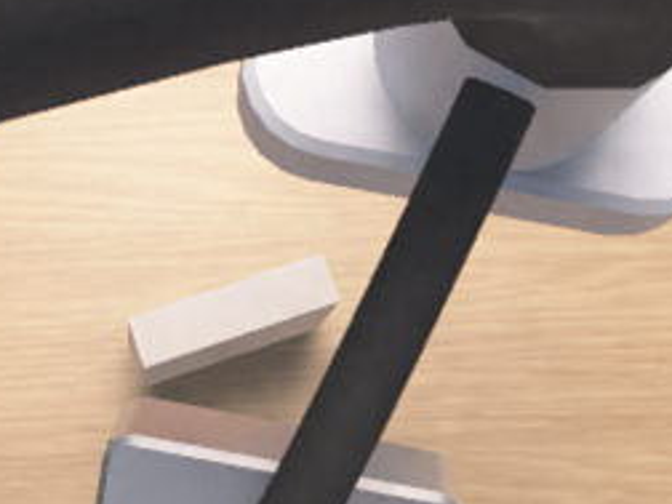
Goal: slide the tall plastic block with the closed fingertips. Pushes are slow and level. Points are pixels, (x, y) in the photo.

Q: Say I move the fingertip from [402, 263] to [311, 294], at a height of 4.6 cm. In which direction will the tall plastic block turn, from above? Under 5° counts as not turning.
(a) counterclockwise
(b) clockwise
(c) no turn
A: c
